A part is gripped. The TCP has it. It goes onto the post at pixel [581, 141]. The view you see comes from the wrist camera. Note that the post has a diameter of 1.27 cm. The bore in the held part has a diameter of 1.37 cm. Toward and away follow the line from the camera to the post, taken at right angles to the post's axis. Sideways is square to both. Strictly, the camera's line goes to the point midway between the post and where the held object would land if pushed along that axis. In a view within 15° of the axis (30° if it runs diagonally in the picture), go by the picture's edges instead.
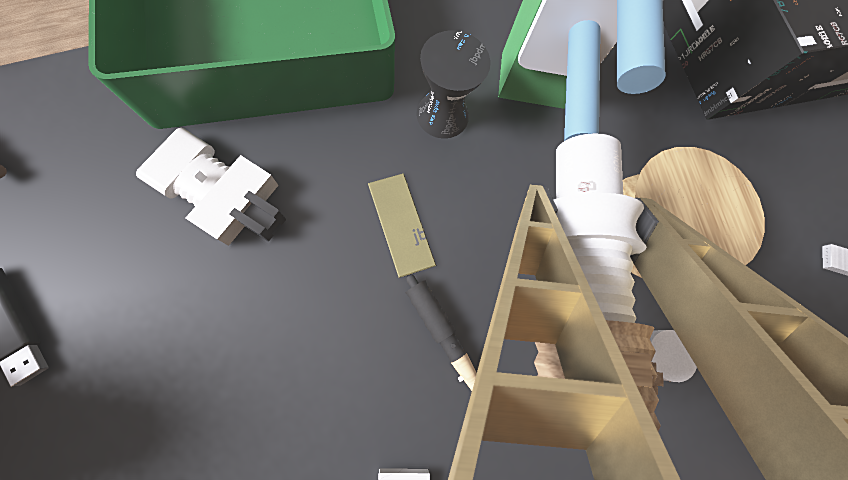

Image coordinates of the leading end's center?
(587, 149)
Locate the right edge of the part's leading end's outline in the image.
(620, 146)
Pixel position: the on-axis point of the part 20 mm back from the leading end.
(588, 202)
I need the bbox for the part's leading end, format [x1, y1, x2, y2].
[556, 133, 620, 163]
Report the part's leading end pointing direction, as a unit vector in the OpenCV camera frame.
[0.10, -0.96, 0.27]
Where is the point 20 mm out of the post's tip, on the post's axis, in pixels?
(579, 188)
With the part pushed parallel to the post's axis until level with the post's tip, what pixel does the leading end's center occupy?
(588, 120)
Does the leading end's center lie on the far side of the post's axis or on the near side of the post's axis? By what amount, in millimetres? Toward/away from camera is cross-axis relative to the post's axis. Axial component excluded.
Near side, 14.5 mm
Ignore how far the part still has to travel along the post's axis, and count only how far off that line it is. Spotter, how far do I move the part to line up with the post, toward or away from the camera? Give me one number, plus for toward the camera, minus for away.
-14.5 mm
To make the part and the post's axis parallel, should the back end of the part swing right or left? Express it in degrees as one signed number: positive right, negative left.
-2
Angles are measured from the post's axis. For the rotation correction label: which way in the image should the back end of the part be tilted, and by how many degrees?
Left, 2°
